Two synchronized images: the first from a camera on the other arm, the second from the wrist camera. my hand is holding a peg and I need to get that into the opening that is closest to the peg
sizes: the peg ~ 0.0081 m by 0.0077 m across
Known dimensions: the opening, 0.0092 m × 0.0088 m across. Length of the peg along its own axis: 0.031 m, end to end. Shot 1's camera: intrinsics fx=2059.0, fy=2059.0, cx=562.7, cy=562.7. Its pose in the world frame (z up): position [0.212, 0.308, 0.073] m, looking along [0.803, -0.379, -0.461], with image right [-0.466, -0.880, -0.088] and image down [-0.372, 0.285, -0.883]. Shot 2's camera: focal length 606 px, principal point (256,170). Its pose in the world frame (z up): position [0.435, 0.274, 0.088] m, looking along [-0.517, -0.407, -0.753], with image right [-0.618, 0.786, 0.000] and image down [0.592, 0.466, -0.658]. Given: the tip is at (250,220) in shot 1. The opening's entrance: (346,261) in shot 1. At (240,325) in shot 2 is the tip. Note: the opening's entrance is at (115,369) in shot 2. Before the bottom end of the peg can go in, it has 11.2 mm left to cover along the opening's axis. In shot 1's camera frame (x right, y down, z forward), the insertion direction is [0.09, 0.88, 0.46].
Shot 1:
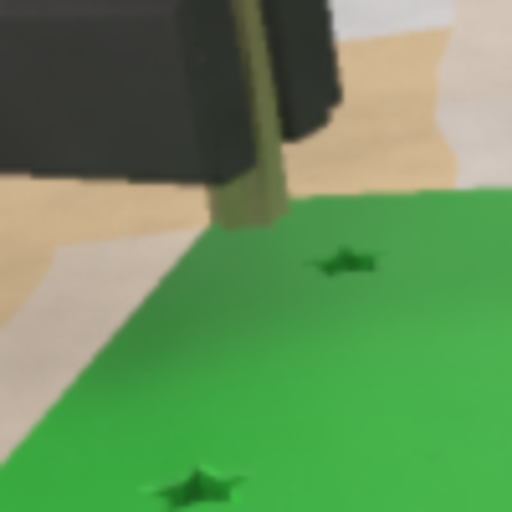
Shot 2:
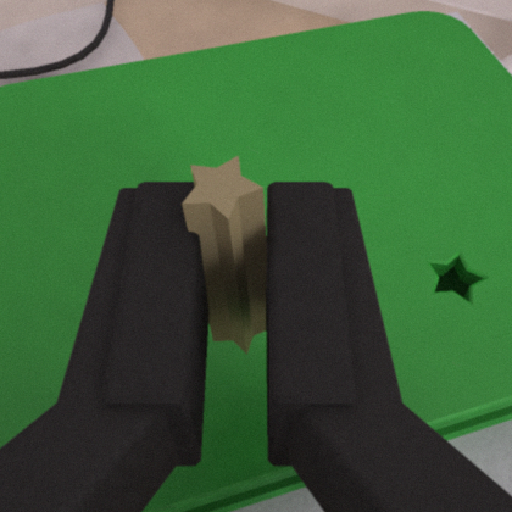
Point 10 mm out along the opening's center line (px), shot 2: (102,339)
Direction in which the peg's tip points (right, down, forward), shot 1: [0.08, 0.90, 0.42]
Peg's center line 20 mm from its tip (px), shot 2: (229,246)
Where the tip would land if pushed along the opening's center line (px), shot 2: (241,360)
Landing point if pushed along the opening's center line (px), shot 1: (267,324)
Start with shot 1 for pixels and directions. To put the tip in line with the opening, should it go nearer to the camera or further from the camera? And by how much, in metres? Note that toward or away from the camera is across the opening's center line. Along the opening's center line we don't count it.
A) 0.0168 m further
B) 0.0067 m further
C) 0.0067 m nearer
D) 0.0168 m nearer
A
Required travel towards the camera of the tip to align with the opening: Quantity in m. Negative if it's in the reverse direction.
-0.0168
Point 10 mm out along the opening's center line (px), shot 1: (333,173)
